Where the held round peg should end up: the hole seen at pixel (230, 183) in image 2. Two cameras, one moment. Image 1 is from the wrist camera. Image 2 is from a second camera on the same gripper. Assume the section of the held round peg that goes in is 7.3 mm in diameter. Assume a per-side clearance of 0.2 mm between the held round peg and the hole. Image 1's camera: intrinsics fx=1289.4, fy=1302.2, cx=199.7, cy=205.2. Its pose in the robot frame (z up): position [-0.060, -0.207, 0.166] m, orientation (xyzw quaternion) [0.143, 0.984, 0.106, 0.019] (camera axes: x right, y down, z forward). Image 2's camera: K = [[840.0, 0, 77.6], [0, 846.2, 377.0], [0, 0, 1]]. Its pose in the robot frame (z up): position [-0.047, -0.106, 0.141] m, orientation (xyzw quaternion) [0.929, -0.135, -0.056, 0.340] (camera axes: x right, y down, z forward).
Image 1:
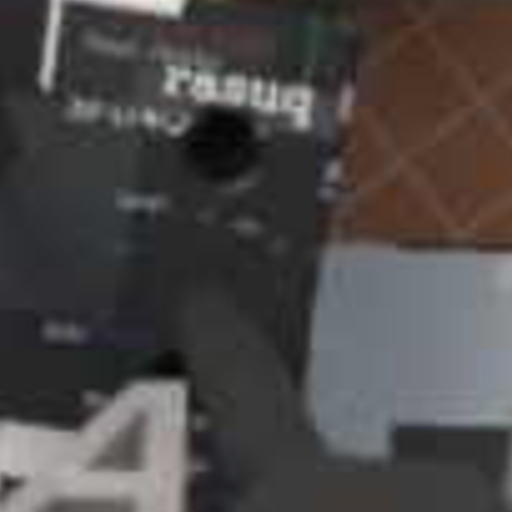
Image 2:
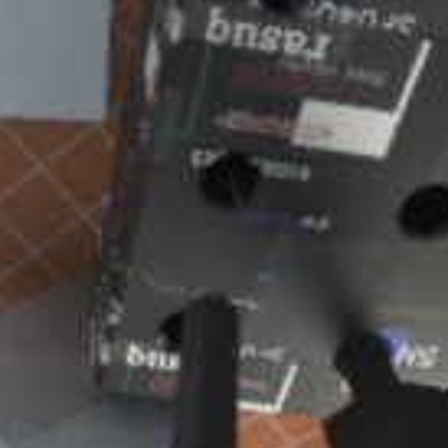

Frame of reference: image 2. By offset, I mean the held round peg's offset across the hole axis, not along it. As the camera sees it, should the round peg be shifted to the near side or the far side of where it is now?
the near side
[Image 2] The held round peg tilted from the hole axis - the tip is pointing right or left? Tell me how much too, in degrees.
right, 8°
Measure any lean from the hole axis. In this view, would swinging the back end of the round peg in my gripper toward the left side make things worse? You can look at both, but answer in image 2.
Yes
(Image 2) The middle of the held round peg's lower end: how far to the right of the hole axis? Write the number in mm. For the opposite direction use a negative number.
-6
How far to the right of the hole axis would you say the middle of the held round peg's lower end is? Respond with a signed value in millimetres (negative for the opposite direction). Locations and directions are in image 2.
-6
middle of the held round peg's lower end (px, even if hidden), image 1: [211, 325]
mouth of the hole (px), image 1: [183, 388]
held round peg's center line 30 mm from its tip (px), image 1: [273, 453]
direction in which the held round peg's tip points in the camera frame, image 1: [-0.13, -0.20, 0.97]
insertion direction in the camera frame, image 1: [0.01, -0.21, 0.98]
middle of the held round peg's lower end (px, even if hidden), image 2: [211, 313]
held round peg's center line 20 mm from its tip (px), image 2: [205, 420]
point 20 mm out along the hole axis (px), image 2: [251, 265]
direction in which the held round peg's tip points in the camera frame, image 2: [0.15, -0.65, 0.75]
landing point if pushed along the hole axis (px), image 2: [201, 255]
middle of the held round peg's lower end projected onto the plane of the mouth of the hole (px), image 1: [211, 283]
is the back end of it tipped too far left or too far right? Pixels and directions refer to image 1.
right
